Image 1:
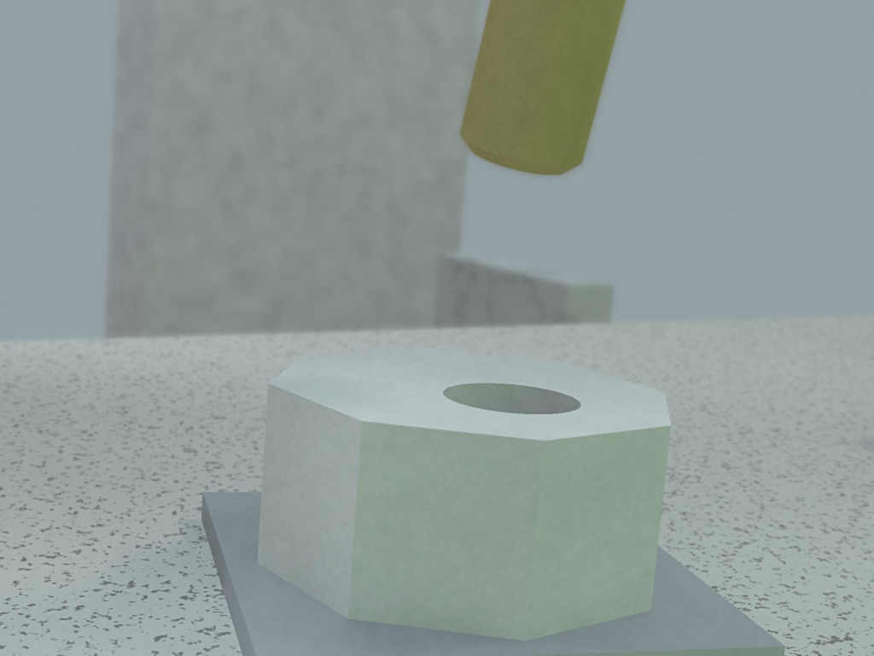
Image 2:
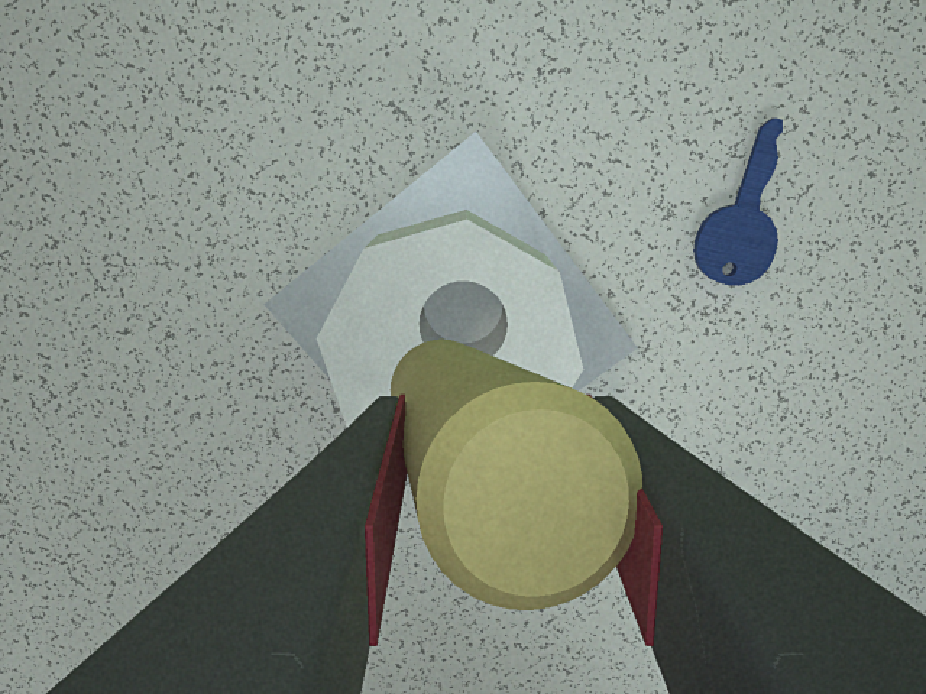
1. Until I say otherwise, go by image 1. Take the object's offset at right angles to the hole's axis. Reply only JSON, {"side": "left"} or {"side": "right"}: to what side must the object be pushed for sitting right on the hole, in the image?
{"side": "right"}

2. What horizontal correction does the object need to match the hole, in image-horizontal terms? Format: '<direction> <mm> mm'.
right 2 mm

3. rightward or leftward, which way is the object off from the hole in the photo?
leftward

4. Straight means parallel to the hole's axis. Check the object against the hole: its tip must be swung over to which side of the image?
Right

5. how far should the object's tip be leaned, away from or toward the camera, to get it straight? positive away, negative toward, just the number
-11°

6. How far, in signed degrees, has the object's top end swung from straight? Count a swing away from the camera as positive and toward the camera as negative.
-11°

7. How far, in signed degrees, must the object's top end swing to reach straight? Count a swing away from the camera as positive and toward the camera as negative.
+11°

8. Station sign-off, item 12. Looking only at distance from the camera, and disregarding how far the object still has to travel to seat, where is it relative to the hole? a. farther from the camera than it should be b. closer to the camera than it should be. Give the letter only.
a

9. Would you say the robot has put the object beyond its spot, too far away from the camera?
Yes

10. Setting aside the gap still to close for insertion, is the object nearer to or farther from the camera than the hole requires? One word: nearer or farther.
farther
